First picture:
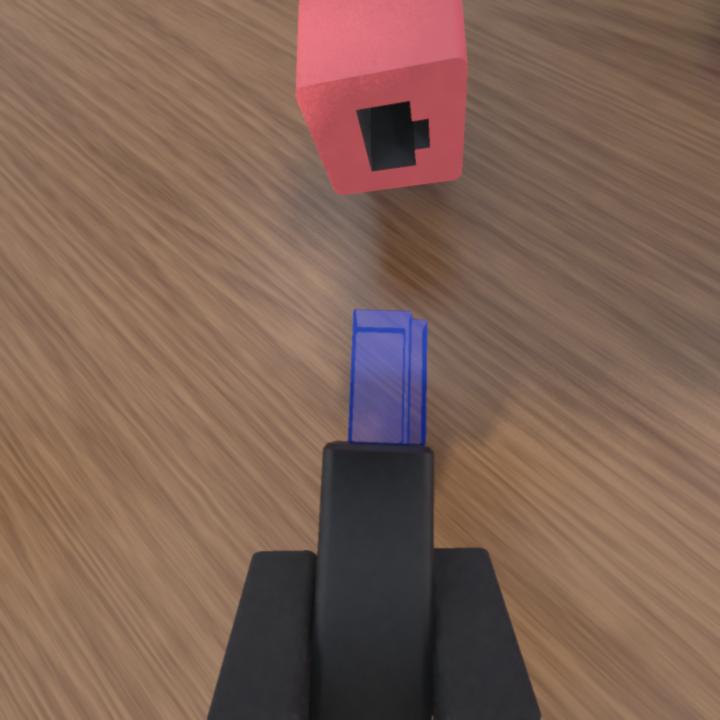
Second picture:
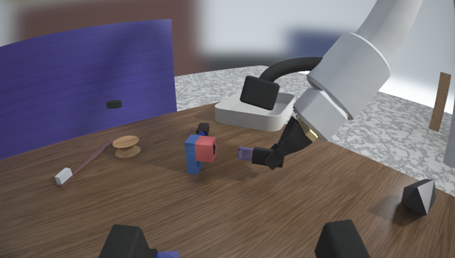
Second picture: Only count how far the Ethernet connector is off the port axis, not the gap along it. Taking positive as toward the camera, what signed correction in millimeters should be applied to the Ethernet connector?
-1.3 mm
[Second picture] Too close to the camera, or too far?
Too close.
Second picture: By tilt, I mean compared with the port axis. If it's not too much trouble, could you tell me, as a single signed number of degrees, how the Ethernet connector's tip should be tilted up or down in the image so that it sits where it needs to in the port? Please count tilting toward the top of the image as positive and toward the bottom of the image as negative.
-5°
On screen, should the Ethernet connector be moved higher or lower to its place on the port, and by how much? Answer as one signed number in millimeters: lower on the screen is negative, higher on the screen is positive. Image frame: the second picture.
+1.0 mm
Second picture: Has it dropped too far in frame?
Yes
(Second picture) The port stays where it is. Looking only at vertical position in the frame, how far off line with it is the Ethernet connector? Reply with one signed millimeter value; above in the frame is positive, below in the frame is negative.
-1.0 mm
